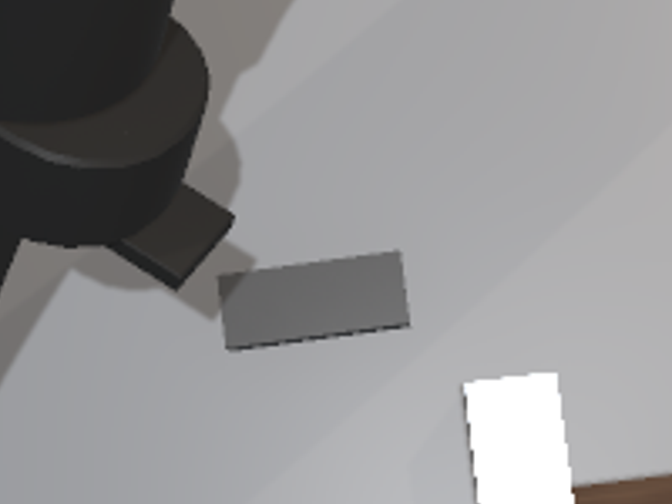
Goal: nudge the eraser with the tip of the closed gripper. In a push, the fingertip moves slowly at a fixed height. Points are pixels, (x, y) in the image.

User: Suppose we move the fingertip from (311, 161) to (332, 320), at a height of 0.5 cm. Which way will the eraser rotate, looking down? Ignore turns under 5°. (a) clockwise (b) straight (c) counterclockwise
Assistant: a

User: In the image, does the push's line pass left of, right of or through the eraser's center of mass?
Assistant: Right of it

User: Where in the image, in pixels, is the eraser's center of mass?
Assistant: (314, 301)

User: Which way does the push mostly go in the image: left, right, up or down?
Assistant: down
